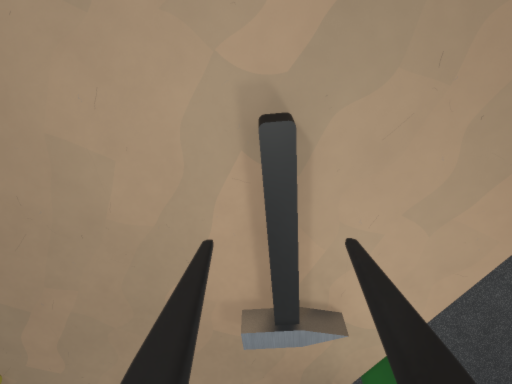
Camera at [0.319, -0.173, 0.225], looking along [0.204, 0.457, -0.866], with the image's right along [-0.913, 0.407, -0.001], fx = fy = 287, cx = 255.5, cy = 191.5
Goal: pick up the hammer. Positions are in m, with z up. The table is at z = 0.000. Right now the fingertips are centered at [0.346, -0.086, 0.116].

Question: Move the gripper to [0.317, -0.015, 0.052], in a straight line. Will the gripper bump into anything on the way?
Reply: No.
